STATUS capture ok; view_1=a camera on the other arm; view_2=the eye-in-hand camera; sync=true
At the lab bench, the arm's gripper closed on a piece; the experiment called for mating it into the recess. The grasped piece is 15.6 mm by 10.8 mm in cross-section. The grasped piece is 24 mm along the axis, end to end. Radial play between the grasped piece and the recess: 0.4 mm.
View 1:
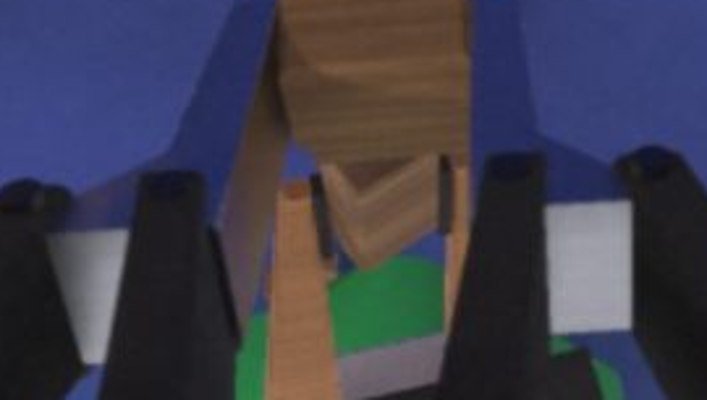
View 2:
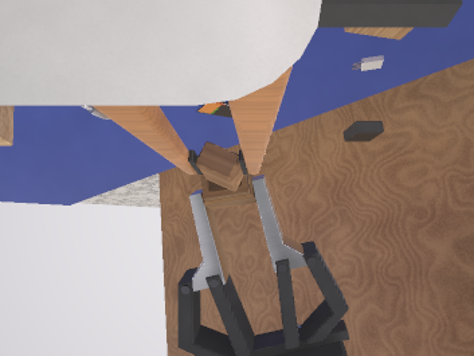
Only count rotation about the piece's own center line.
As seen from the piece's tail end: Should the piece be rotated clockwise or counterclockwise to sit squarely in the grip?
Counterclockwise
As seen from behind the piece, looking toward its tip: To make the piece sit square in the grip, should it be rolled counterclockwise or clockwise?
Counterclockwise
